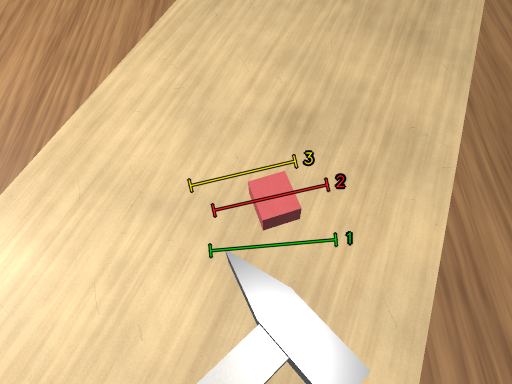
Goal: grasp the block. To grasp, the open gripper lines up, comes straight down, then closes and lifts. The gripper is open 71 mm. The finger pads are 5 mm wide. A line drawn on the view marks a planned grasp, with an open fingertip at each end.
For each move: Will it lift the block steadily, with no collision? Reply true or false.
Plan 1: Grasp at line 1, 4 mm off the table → false
